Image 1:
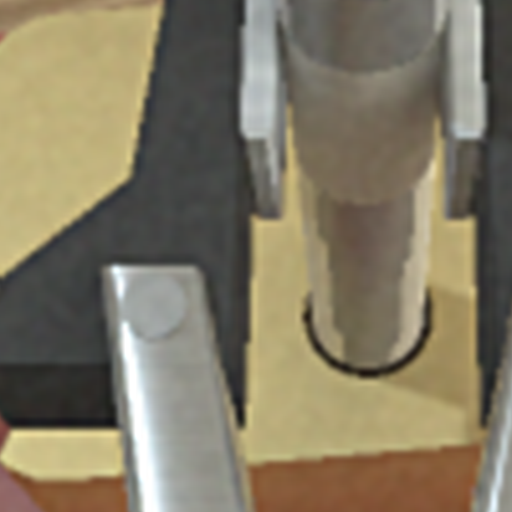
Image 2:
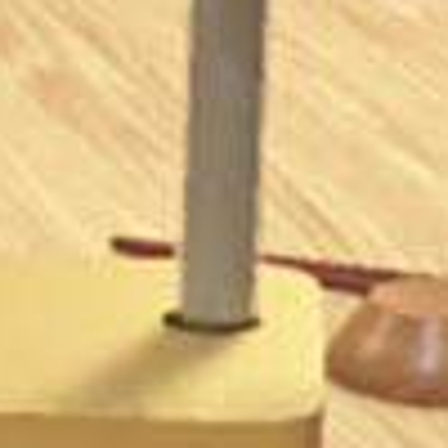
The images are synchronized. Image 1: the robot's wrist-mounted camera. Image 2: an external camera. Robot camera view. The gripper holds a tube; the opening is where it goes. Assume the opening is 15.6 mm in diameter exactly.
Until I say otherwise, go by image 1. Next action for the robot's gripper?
It's lined up and straight, so push it straight in.
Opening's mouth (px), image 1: x=368, y=314
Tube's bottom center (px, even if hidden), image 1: x=367, y=317
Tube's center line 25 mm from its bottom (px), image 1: x=366, y=242
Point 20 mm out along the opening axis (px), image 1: x=367, y=256
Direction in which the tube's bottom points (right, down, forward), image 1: [0.00, 0.45, 0.89]
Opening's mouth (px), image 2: x=211, y=320
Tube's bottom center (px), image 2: x=216, y=313
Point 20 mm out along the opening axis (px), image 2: x=216, y=192
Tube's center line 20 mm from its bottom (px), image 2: x=221, y=186
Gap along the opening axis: 0.1 cm
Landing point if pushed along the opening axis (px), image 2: x=216, y=320
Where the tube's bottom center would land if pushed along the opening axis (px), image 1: x=367, y=320
